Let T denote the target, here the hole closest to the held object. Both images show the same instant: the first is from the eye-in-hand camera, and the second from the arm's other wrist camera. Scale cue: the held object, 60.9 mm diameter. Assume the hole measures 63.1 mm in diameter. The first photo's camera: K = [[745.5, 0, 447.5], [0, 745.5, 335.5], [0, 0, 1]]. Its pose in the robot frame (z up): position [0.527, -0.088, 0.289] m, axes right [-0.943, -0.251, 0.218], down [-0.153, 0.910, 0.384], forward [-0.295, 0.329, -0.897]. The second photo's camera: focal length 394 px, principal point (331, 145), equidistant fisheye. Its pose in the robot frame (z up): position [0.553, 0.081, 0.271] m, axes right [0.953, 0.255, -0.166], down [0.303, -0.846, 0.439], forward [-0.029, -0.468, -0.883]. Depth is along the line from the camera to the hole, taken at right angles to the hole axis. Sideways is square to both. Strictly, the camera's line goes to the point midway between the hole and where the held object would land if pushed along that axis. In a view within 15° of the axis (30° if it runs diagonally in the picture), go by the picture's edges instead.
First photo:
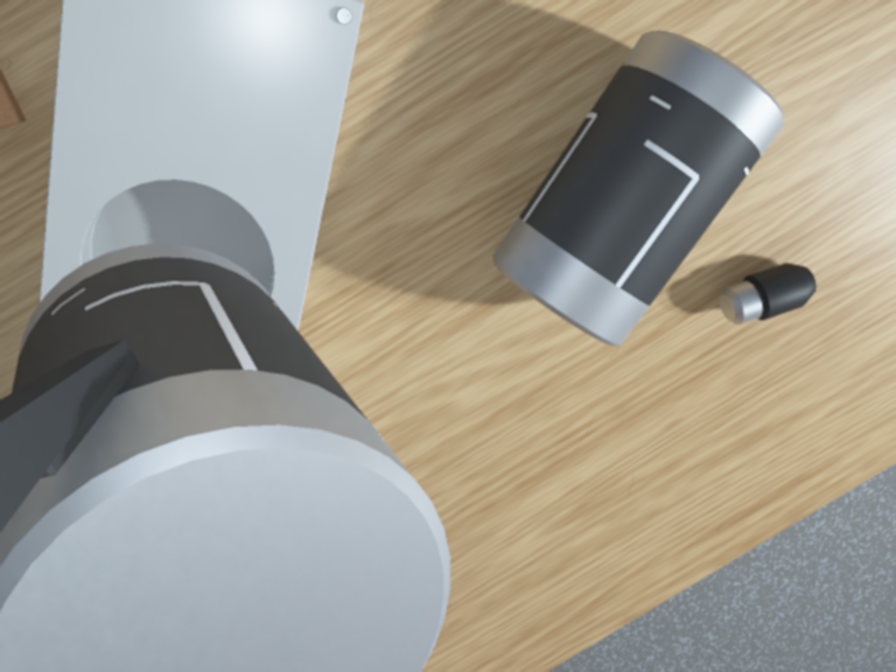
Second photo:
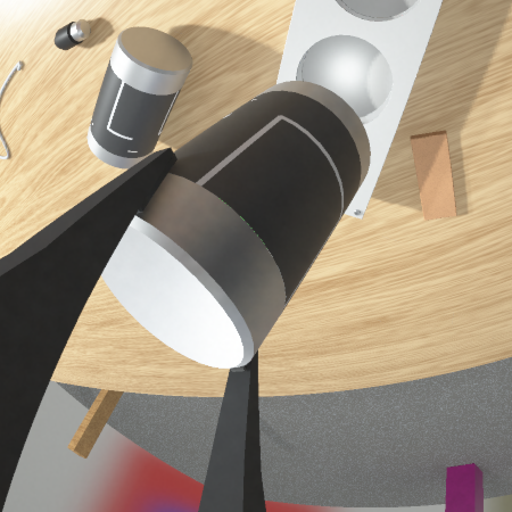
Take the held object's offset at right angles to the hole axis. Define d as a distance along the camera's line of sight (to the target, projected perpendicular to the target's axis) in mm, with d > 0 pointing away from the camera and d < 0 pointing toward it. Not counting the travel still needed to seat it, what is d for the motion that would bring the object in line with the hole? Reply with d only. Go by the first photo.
4.5

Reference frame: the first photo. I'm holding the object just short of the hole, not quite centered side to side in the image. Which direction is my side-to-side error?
Rightward.

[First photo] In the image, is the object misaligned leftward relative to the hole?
No

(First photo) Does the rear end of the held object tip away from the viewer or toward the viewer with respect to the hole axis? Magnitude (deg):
toward, 7 degrees

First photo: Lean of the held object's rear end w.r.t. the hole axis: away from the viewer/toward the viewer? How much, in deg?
toward, 7 degrees

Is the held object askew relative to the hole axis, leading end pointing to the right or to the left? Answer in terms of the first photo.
left
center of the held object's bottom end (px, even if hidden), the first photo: (163, 365)
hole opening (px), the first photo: (180, 271)
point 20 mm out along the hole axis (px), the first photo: (173, 290)
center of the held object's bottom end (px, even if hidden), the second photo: (307, 143)
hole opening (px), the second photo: (343, 83)
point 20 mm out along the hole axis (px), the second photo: (339, 93)
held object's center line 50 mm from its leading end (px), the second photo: (248, 204)
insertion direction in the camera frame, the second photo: [0.17, -0.44, 0.88]
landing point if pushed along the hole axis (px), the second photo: (336, 87)
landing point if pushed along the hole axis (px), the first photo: (193, 262)

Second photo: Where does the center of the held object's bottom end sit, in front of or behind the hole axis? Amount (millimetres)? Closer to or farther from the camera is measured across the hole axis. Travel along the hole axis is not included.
behind, 4.6 mm

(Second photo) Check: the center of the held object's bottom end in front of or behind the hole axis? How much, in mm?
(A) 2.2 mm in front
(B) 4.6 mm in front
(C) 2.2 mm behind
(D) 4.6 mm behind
D
